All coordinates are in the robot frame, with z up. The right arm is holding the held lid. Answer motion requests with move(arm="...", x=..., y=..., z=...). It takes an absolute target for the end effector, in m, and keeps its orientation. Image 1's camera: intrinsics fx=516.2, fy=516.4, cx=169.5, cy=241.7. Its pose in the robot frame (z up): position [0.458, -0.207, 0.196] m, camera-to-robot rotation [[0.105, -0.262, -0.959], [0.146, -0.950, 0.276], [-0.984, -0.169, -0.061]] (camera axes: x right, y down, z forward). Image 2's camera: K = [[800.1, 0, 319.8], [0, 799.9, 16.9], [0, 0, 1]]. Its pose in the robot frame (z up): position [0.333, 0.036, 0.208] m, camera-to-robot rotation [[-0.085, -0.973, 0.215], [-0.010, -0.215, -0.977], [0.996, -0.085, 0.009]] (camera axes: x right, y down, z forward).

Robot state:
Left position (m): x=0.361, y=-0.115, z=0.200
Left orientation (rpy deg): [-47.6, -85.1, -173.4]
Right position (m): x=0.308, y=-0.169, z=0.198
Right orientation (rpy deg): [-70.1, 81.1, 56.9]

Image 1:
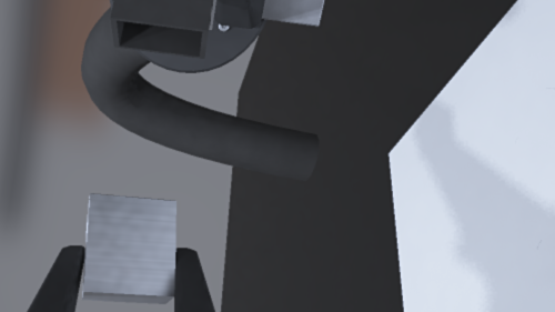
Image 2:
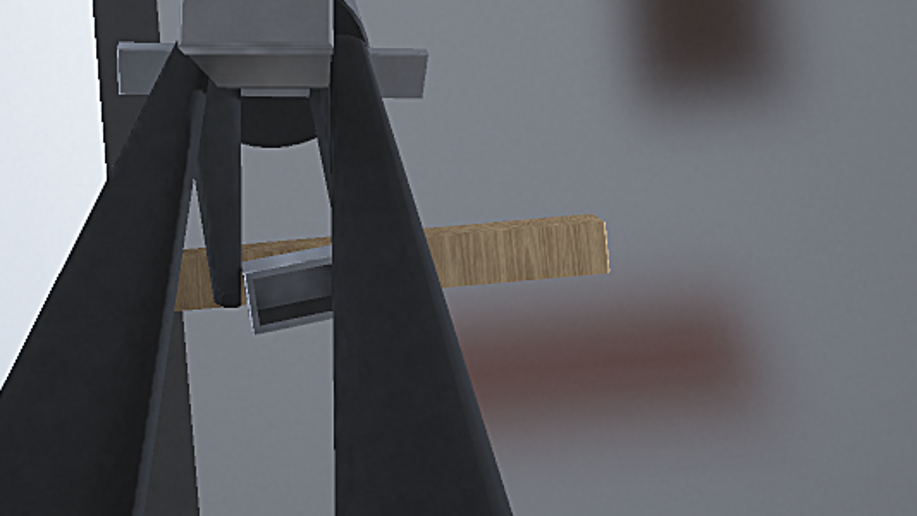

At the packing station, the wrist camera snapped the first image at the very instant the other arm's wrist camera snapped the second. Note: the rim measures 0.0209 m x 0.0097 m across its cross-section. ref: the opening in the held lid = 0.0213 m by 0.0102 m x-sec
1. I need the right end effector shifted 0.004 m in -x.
move(arm="right", x=0.304, y=-0.169, z=0.198)
